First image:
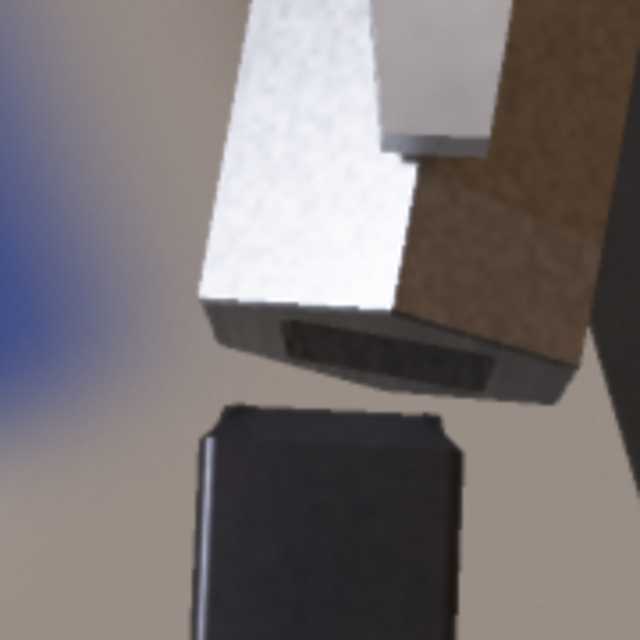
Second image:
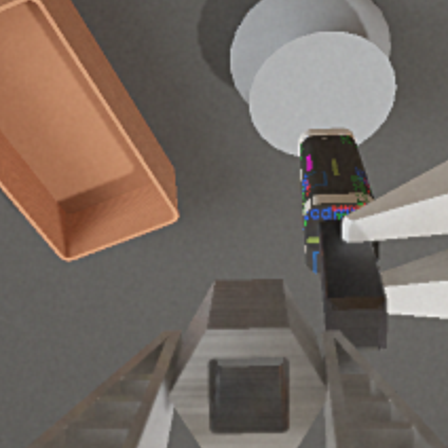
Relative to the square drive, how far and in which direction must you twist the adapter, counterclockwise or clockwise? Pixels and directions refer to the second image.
Twist it 2° counterclockwise.
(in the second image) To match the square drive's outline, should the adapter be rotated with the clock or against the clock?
against
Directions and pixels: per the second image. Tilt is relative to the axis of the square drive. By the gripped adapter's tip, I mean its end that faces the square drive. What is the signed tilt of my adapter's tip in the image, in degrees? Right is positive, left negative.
-3°
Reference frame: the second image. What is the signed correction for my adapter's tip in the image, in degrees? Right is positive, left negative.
3°
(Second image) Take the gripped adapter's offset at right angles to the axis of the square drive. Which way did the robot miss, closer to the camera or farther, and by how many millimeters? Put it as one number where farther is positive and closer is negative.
-4 mm
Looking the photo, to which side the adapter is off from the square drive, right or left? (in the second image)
Left
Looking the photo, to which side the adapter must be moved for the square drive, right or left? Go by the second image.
Right
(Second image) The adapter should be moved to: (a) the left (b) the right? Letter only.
b
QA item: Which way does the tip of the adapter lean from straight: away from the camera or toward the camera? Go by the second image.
The tip leans 8° away from the camera.
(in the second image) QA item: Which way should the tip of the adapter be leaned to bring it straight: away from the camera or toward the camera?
The tip should be leaned 8° toward the camera.
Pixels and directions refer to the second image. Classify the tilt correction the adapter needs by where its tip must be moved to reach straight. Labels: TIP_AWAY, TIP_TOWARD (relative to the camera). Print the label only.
TIP_TOWARD
